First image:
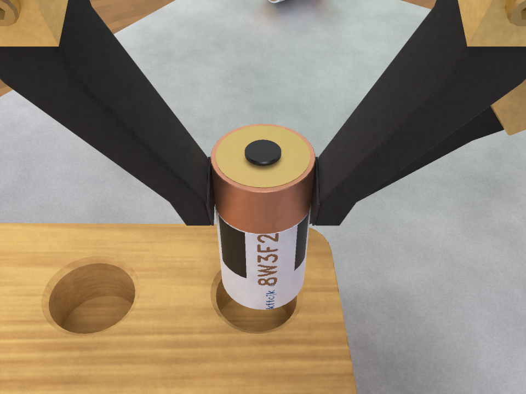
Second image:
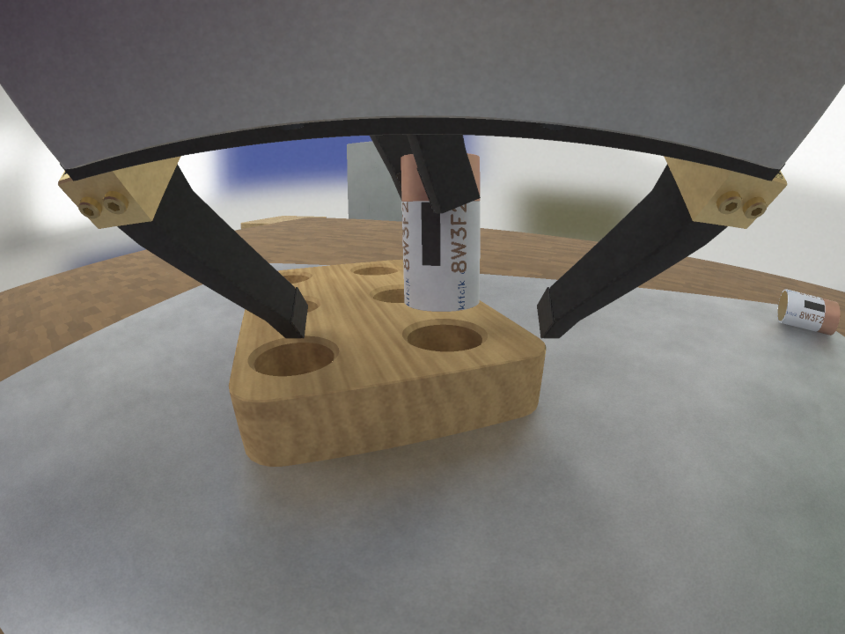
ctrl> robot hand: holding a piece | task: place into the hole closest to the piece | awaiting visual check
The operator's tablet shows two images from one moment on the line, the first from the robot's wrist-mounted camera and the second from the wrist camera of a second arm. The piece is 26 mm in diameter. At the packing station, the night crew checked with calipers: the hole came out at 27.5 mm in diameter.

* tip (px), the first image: [262, 274]
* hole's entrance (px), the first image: [257, 292]
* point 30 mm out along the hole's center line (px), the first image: [262, 234]
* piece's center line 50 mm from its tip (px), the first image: [262, 154]
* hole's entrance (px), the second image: [444, 333]
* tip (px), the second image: [441, 302]
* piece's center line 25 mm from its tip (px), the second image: [441, 230]
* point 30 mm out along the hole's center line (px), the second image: [446, 251]
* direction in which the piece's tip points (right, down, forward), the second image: [0.02, 0.96, 0.29]
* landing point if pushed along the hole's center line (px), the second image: [441, 335]
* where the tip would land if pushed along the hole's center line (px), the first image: [260, 297]

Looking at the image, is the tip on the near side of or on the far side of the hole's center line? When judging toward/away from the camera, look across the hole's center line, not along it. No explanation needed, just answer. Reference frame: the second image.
near side

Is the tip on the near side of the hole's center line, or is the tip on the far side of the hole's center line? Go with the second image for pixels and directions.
near side

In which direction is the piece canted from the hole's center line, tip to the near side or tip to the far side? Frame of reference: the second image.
near side

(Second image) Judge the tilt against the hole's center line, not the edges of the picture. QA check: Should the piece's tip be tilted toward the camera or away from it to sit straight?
The tip should be tilted 3° away from the camera.

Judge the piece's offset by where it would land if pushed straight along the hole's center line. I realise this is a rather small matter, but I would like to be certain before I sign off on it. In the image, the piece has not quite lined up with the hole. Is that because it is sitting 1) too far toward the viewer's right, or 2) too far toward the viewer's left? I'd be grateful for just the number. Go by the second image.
2

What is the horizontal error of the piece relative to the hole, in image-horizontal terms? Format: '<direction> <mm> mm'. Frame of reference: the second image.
left 1.3 mm

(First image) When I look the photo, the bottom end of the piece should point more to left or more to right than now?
left

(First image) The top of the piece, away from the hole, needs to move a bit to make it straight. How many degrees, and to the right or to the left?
4° to the right
